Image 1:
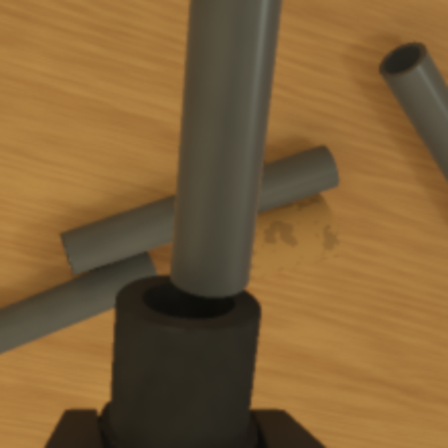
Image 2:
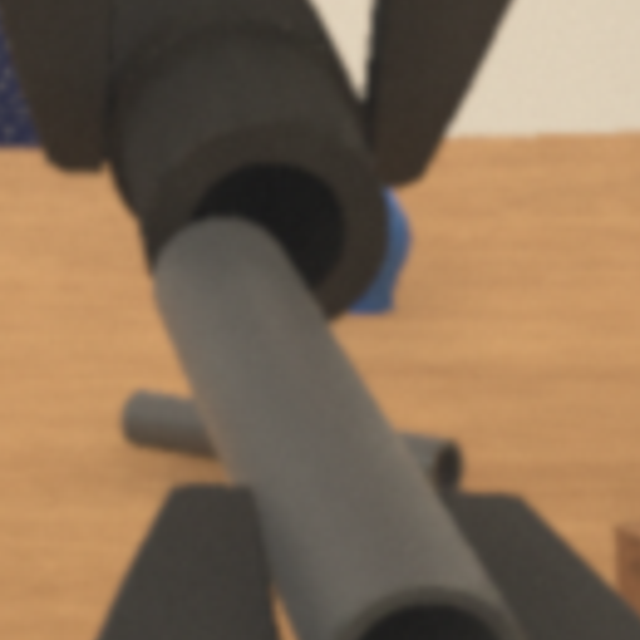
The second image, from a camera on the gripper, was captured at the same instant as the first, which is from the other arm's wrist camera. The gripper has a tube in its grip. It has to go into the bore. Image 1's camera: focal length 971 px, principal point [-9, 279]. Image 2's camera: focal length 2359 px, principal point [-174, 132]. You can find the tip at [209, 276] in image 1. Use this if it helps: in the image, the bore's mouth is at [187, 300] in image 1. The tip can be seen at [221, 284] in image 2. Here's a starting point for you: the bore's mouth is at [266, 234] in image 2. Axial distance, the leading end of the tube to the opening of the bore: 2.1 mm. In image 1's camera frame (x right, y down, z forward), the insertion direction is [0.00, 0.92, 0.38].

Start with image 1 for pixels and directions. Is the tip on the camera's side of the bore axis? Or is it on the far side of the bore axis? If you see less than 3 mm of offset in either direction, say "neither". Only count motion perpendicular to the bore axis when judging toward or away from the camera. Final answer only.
far side
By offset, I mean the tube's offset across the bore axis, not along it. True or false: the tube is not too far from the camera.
False
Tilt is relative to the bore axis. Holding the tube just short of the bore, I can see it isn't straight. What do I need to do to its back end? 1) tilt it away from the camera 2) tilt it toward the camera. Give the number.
1
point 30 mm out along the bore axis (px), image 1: [205, 95]
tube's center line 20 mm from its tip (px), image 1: [221, 151]
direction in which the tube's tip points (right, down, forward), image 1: [0.03, 0.87, 0.50]
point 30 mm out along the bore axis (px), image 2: [322, 402]
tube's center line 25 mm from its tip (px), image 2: [274, 387]
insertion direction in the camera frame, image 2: [0.04, -0.37, 0.93]
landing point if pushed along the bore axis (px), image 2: [218, 274]
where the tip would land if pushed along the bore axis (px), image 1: [208, 289]
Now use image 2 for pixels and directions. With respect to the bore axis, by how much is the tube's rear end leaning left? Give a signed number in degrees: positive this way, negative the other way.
-4
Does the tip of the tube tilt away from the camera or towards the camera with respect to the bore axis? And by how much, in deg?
6° away
